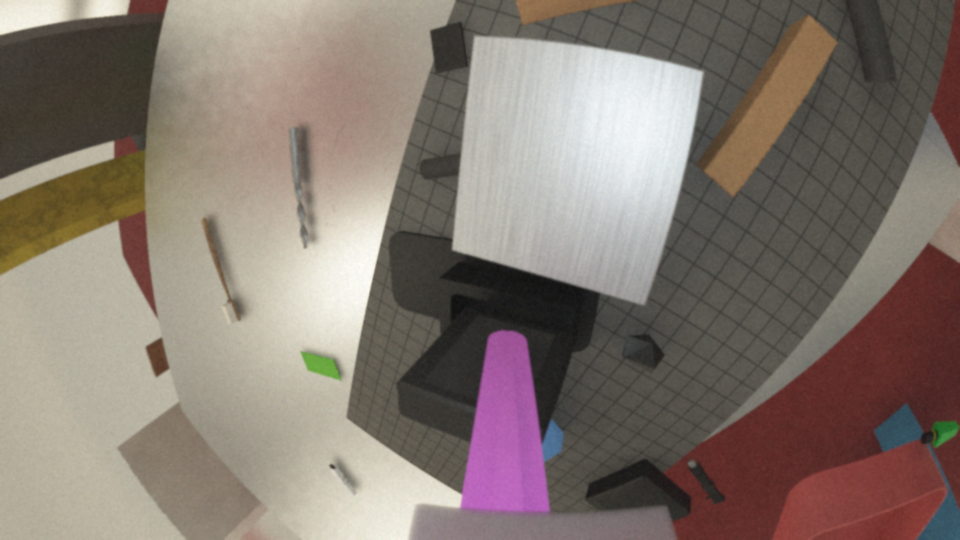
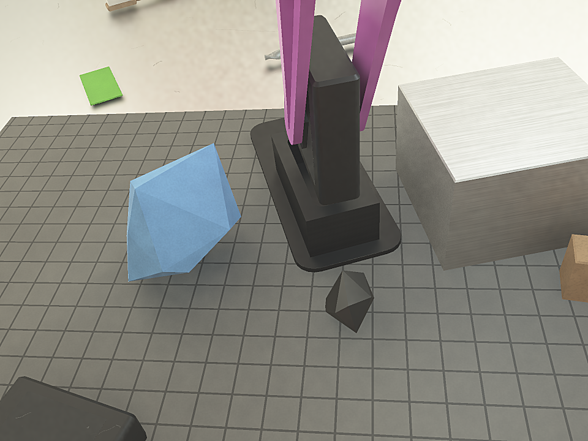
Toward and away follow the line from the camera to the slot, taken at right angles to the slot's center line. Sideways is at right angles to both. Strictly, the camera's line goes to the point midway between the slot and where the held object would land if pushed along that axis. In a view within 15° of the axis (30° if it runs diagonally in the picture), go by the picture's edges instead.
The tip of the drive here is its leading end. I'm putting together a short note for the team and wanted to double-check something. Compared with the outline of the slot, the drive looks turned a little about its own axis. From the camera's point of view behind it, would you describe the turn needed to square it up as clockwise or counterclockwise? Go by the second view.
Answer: Counterclockwise
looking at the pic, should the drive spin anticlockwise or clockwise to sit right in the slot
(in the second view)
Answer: anticlockwise
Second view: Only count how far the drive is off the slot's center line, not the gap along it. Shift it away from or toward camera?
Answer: Away
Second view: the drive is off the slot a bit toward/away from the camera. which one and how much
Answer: toward, 9 mm
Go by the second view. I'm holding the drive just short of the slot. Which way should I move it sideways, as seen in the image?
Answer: Left.
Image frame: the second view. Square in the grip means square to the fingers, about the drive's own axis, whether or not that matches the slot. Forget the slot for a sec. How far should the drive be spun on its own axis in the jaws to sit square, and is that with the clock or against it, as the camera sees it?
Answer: 2 degrees against the clock
